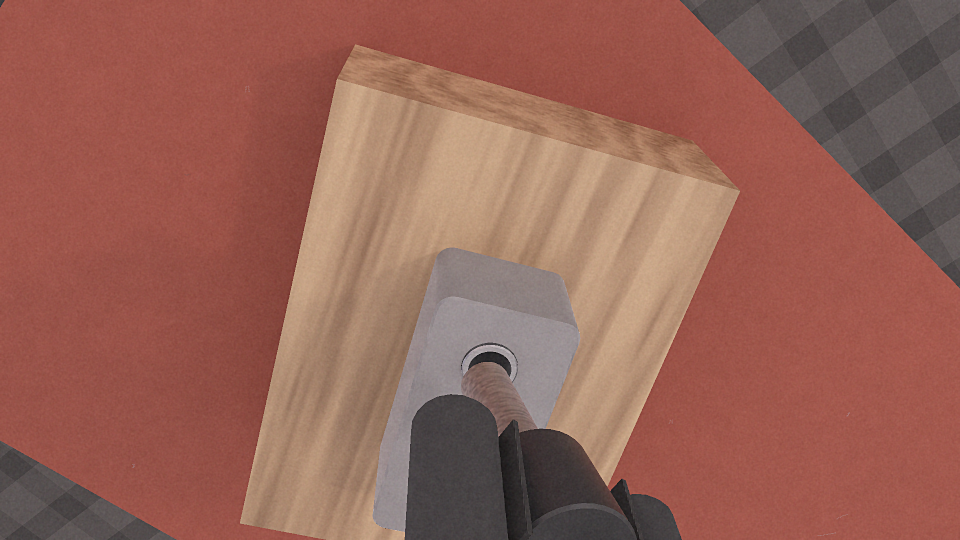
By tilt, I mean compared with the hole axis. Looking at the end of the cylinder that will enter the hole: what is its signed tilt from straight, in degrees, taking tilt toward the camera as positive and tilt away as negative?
-4.2°
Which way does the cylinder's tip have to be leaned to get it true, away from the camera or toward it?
Toward
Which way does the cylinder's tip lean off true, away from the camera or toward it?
Away
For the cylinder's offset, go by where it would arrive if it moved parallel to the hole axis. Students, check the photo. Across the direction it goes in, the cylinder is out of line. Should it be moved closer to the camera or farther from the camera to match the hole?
Farther
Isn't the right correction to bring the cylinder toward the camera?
No
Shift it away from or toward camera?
Away
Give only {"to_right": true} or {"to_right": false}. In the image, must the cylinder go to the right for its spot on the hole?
{"to_right": true}
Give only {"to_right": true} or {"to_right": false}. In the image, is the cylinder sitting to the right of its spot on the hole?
{"to_right": false}
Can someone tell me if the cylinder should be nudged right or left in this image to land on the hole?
It should be nudged right.
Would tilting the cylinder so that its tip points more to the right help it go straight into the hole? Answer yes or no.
yes
